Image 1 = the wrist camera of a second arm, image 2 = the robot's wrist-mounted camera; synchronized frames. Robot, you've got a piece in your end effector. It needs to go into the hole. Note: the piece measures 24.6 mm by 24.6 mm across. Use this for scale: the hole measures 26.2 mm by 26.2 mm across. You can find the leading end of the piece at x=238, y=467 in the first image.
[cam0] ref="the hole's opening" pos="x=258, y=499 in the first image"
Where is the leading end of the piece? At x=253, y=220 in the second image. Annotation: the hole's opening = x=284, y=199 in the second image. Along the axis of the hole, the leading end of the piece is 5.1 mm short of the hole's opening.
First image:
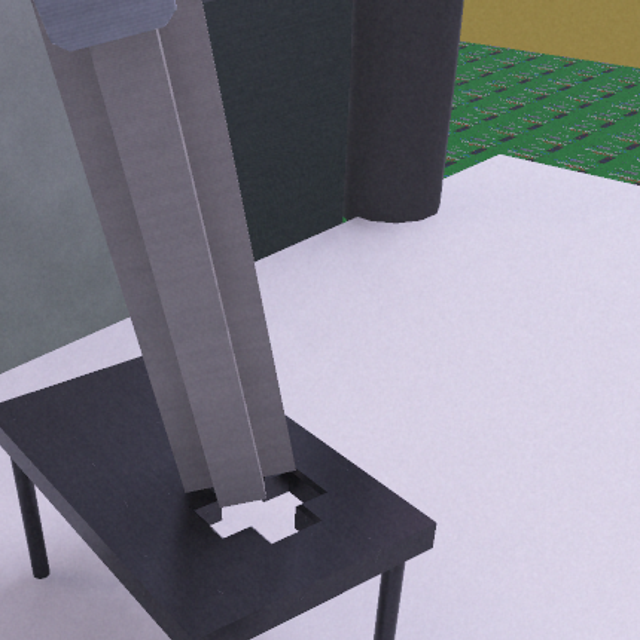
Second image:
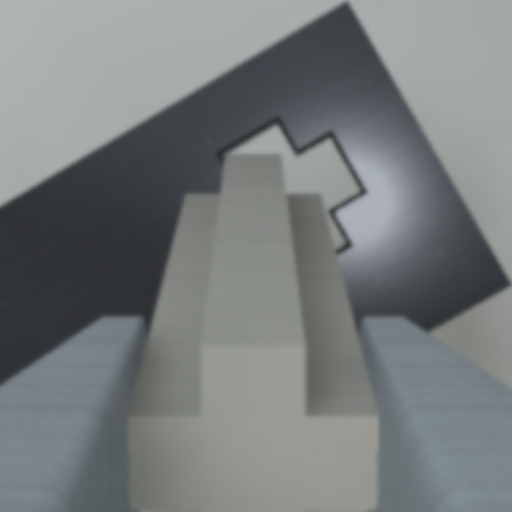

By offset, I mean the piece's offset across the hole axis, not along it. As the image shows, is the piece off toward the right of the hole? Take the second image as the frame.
No
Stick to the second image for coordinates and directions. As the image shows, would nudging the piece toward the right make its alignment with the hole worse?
No
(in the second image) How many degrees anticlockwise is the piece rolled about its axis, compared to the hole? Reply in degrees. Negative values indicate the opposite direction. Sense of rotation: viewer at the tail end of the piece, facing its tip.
-30.6
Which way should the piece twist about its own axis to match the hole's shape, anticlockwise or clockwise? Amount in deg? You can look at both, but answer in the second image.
anticlockwise, 30.6°
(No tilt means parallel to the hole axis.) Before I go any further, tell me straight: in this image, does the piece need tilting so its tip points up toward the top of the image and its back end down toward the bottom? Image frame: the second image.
No
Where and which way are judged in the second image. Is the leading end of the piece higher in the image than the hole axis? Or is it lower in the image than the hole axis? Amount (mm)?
lower, 4 mm
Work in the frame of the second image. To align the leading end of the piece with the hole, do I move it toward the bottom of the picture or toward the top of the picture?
up
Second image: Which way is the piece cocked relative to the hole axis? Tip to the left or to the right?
left
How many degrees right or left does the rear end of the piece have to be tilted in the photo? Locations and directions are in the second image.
3.9° left.
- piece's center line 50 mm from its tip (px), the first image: x=186, y=264
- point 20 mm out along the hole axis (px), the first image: x=258, y=422
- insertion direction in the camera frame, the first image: [0.03, 0.78, 0.62]
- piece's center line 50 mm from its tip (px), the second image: x=253, y=289
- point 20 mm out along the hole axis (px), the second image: x=279, y=199
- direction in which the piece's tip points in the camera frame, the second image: [0.00, -0.25, 0.97]
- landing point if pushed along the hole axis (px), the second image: x=255, y=220
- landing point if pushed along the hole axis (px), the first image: x=238, y=485
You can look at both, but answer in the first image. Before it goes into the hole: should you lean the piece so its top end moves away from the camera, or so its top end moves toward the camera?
away
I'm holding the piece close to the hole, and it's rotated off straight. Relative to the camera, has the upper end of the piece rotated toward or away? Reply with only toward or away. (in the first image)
toward
